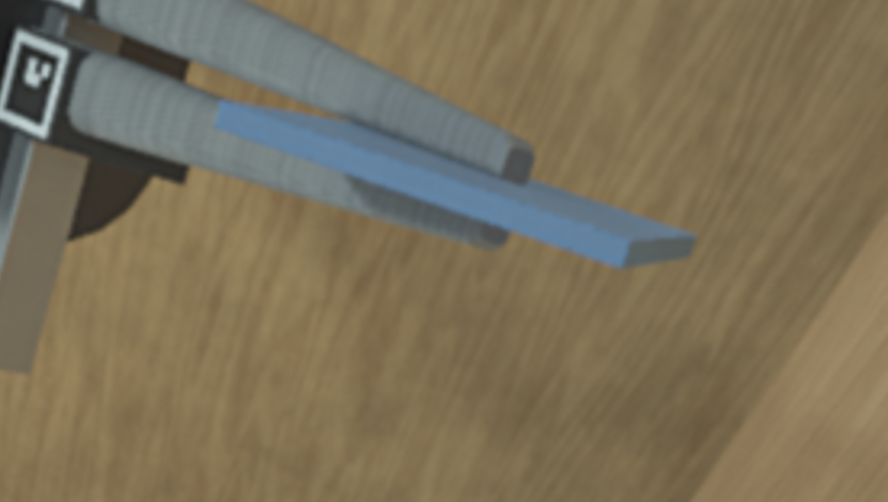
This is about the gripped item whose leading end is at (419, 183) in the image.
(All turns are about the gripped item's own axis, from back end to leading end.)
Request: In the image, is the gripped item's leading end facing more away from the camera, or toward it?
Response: toward

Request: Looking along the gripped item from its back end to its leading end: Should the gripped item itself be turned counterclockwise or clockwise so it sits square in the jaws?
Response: counterclockwise

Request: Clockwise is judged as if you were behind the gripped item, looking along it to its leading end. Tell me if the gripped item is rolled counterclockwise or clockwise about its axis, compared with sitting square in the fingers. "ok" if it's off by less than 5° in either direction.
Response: ok

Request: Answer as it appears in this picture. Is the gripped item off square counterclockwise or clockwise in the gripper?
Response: counterclockwise

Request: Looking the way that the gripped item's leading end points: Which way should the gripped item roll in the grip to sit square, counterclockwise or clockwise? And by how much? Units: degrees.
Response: counterclockwise, 2°
